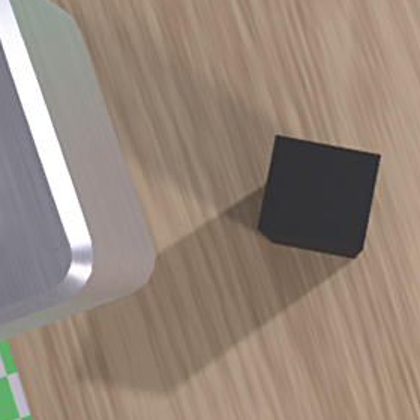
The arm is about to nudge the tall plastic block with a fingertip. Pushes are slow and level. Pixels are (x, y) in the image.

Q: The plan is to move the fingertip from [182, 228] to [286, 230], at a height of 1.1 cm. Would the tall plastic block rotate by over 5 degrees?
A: Yes.
